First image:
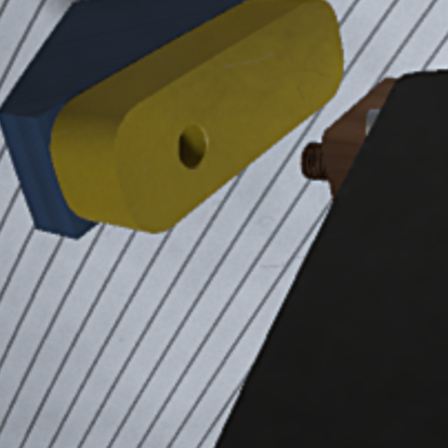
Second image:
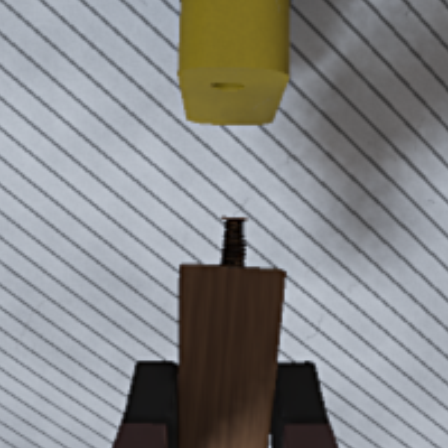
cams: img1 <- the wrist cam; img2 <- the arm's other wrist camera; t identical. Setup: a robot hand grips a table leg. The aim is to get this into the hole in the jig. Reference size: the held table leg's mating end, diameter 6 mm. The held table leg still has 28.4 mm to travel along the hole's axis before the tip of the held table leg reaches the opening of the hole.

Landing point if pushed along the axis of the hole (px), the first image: [177, 144]
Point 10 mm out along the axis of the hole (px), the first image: [236, 151]
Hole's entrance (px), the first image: [193, 146]
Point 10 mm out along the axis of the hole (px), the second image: [226, 132]
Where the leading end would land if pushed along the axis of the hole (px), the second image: [238, 83]
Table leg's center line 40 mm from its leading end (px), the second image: [224, 408]
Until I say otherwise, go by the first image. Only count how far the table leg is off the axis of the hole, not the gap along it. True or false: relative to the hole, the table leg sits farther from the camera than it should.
False
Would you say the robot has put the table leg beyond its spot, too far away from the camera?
No
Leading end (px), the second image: [234, 217]
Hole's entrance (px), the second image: [227, 86]
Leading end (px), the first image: [309, 160]
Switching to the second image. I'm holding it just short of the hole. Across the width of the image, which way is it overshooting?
To the right.
